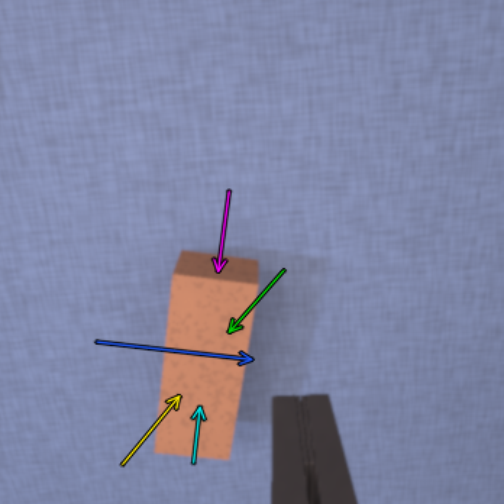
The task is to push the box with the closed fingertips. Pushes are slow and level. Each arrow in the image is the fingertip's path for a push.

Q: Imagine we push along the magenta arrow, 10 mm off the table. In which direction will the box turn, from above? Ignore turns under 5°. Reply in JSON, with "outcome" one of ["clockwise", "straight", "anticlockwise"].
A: {"outcome": "straight"}
